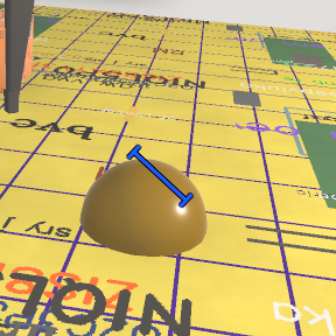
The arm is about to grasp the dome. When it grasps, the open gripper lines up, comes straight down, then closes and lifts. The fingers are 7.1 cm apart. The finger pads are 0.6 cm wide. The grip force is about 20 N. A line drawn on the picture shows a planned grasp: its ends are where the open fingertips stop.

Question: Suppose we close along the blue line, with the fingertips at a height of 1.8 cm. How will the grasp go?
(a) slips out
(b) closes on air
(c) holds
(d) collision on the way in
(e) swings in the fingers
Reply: d
